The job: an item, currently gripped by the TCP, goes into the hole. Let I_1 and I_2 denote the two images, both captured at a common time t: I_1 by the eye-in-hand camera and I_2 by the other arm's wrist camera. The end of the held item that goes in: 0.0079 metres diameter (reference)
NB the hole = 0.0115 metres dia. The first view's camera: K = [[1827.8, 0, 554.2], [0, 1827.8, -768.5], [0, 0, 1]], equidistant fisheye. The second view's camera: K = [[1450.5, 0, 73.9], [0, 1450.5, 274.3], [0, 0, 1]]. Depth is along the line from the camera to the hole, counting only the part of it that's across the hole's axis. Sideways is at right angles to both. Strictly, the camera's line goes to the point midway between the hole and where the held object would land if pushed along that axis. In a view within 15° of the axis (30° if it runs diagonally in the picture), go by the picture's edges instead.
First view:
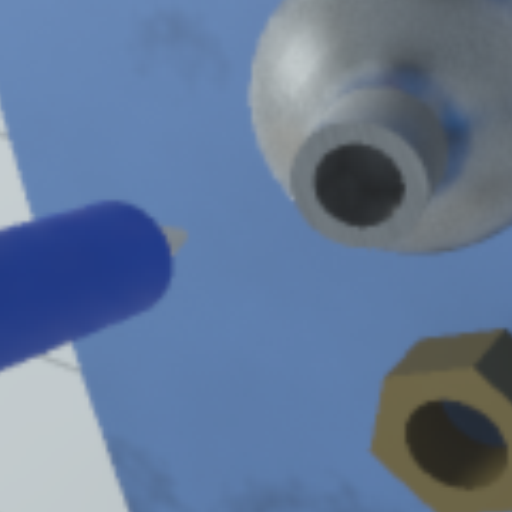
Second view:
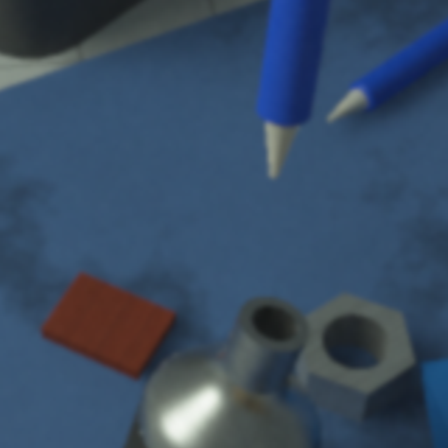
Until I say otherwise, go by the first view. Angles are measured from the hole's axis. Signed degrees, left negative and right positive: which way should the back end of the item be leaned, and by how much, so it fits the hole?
+6°

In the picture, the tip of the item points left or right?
right

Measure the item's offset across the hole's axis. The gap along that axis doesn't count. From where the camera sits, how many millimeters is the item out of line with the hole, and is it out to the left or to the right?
10.5 mm, to the left

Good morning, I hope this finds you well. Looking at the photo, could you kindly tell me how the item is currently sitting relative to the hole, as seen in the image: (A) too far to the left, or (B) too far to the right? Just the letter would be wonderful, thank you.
A

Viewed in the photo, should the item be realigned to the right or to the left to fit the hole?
Right

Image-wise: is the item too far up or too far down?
Too far up

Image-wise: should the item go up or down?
Down

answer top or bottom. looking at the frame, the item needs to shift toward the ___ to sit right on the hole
bottom

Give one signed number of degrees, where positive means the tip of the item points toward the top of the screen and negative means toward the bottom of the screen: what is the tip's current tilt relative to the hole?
-11
